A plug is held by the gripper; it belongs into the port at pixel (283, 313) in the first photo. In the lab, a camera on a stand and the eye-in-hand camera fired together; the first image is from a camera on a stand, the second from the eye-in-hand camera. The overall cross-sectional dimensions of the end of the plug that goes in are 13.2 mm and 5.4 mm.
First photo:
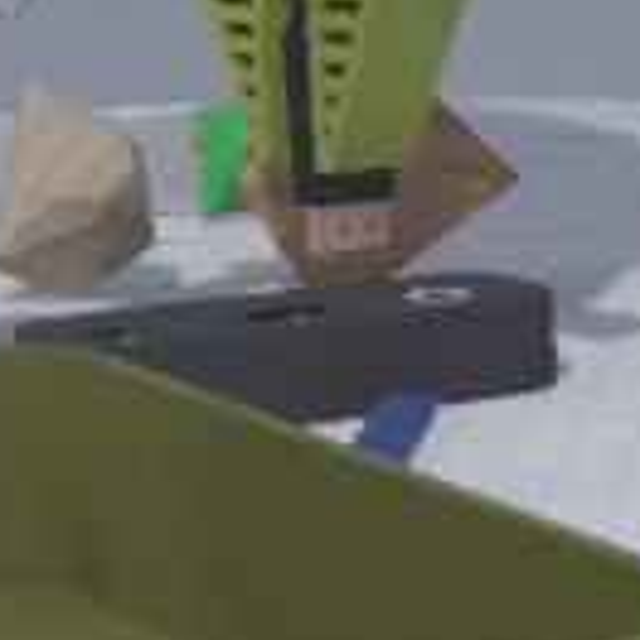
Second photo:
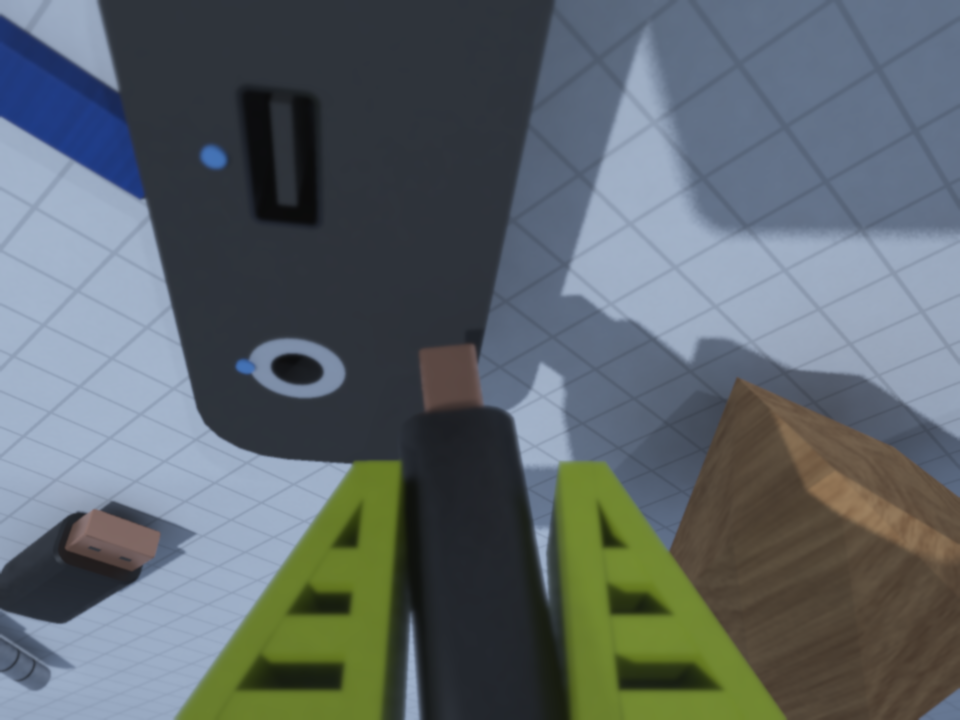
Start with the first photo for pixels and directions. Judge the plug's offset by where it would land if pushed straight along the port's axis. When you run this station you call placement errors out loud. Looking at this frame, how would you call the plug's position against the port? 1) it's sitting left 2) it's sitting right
2

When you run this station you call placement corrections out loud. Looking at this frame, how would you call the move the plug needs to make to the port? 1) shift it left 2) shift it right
1

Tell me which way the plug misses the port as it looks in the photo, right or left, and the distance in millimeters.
Right, 10.9 millimeters

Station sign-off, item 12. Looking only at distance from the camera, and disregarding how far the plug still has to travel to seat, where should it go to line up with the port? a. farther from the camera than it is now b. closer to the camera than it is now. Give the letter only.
b

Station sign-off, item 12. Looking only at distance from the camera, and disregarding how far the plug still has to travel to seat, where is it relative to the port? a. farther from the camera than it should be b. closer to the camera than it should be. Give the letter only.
a

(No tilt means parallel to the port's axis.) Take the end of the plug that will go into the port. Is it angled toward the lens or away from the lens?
Toward the lens

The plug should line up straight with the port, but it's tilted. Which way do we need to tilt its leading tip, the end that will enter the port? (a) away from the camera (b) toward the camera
a

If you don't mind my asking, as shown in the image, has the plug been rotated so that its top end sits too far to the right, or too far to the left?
Its top end sits 3° too far to the left.

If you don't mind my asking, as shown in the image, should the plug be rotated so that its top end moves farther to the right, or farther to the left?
Its top end should move 3° farther to the right.

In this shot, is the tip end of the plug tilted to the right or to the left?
It's tilted to the right.
